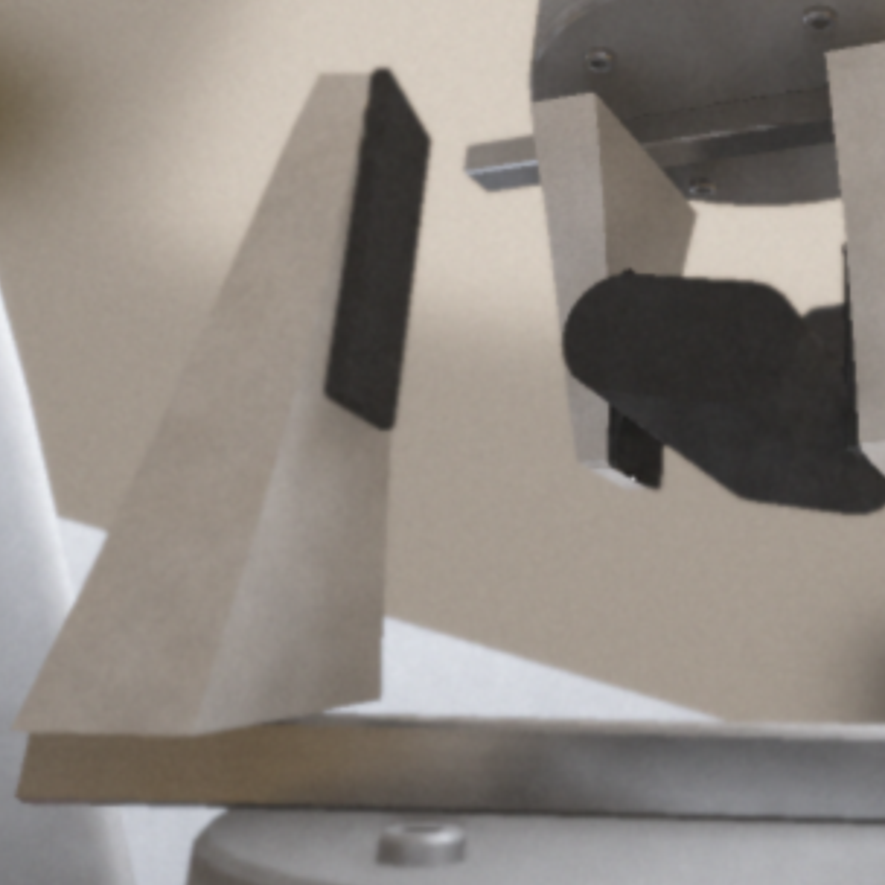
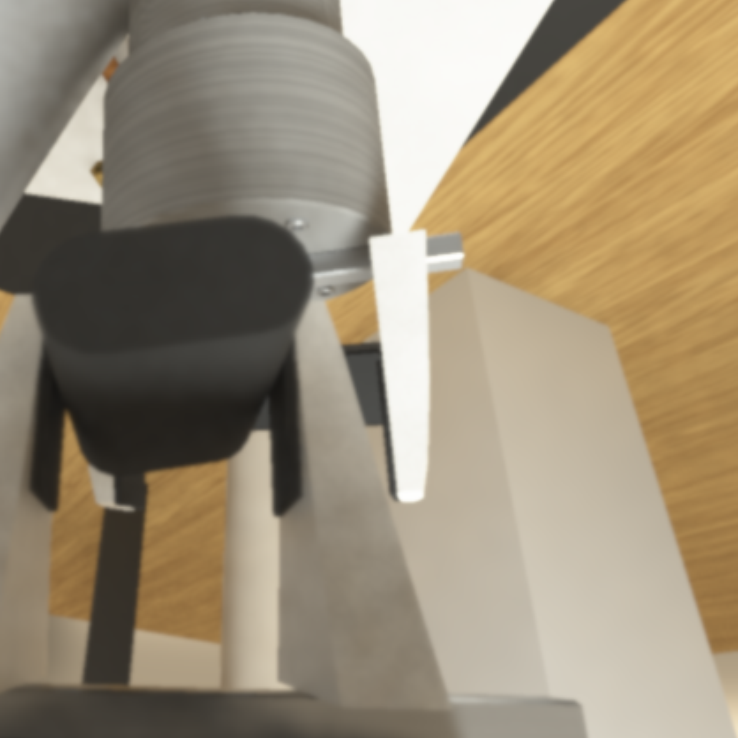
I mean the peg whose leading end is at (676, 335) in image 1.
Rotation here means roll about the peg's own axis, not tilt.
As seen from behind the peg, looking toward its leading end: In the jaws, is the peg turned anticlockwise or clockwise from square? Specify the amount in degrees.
10° anticlockwise
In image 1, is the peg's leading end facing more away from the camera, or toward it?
toward
